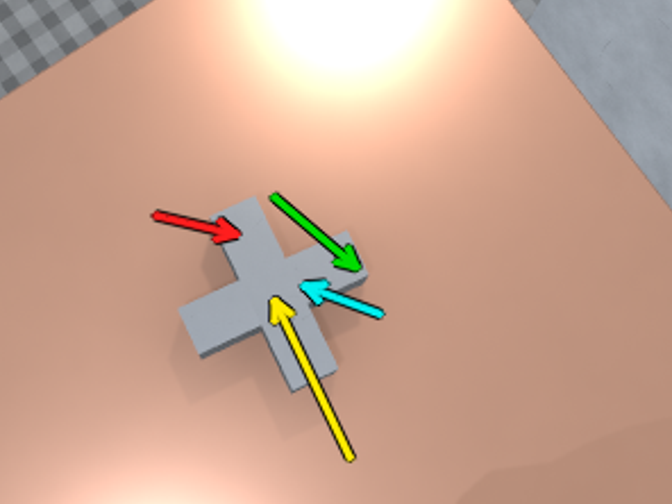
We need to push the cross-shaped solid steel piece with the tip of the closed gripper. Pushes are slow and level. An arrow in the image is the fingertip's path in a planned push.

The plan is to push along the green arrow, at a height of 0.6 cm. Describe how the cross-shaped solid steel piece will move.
It slides, and turns clockwise by about 25° (seen from above).
